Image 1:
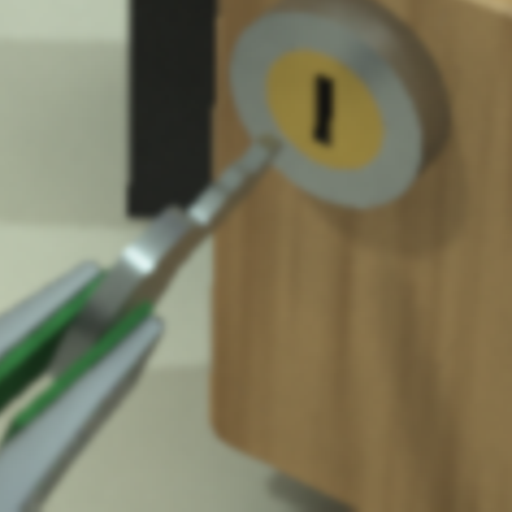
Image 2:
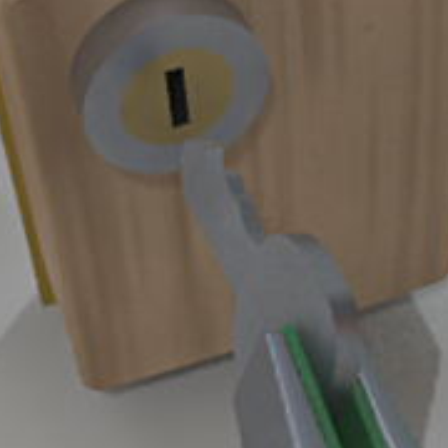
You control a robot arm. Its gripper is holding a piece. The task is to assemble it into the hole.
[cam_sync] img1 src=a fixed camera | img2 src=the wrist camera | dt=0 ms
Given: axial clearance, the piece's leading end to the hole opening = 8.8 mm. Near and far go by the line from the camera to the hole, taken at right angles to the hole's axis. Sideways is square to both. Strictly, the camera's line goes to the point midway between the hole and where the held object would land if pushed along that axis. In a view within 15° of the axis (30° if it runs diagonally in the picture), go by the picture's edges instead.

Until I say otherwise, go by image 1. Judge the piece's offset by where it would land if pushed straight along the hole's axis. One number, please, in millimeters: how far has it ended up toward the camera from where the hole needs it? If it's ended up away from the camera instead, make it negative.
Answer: -1 mm

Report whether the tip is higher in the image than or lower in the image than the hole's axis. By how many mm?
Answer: 1 mm higher

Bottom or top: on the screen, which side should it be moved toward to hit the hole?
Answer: bottom

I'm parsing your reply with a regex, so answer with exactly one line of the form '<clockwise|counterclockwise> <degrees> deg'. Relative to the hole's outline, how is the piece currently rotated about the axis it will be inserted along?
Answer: clockwise 21 deg

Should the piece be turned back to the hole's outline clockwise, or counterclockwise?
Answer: counterclockwise

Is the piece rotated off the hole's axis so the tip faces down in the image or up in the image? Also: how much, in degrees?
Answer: 2° up

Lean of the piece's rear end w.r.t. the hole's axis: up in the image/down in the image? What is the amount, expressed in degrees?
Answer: 2° down

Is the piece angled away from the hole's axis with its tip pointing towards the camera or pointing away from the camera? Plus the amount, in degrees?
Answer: 1° away
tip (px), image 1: (272, 145)
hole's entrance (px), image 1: (324, 110)
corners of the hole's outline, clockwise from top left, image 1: (316, 71), (335, 79), (332, 148), (313, 140)
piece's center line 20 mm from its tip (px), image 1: (177, 244)
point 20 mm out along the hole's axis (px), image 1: (226, 202)
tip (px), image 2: (191, 147)
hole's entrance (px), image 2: (177, 97)
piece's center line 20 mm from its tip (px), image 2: (255, 267)
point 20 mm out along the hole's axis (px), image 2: (232, 210)
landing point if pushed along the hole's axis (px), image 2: (168, 100)
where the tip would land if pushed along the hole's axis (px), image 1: (314, 106)
